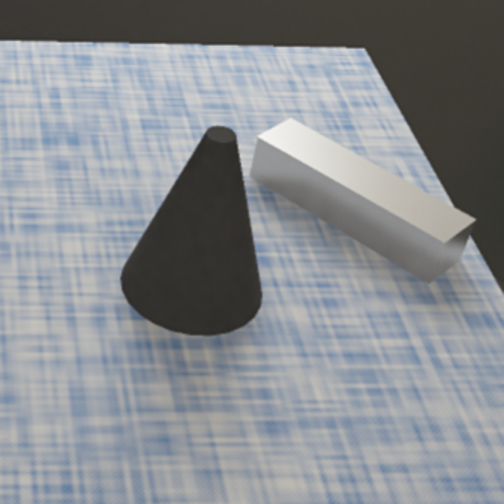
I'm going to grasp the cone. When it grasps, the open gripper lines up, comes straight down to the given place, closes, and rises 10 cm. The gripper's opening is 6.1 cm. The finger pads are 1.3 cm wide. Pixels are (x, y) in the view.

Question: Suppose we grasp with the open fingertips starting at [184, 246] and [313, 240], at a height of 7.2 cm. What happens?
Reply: The fingers miss it, and close on air.
